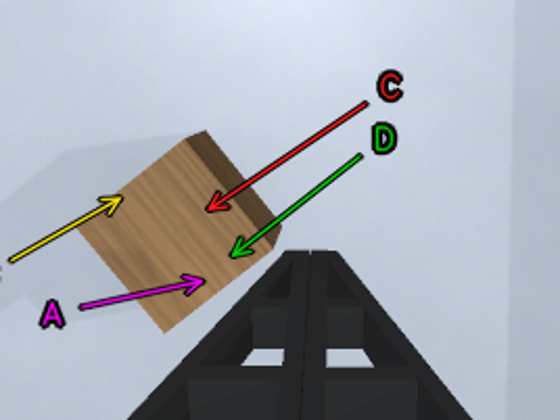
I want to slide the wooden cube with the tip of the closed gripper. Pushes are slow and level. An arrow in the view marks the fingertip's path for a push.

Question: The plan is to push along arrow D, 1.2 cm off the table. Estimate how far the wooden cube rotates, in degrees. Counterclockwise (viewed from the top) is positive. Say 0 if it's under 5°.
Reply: -55
